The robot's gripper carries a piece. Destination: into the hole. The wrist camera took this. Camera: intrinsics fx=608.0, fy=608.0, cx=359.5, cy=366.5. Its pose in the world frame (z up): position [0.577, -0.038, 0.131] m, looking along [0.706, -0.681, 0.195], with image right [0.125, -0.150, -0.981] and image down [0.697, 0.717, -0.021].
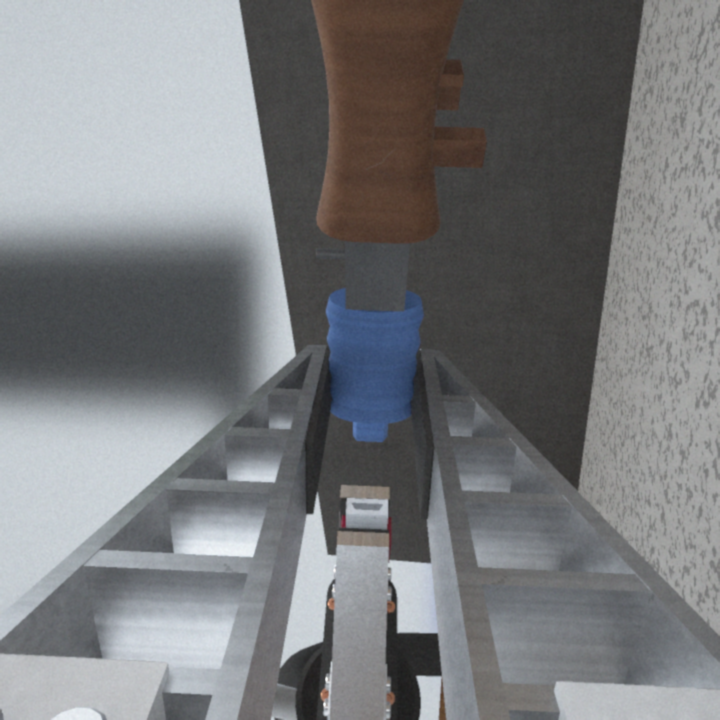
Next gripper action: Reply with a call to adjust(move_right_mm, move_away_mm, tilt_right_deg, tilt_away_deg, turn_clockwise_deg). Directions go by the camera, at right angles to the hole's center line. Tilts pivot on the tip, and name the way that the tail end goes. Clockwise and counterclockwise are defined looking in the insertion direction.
adjust(0.0, 0.0, 0, 0, 0)
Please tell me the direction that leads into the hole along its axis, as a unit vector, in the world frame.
[0.99, 0.00, 0.14]
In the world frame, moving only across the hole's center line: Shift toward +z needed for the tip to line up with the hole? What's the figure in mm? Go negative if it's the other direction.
0
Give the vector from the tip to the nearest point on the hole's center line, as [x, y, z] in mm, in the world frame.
[0.0, 0.0, 0.0]
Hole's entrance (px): (367, 506)
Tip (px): (369, 438)
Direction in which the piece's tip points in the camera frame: [-0.01, 0.69, 0.73]
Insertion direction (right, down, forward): [-0.01, 0.69, 0.73]
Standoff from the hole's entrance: 30 mm
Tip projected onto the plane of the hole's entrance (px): (367, 506)
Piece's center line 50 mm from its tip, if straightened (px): (376, 258)
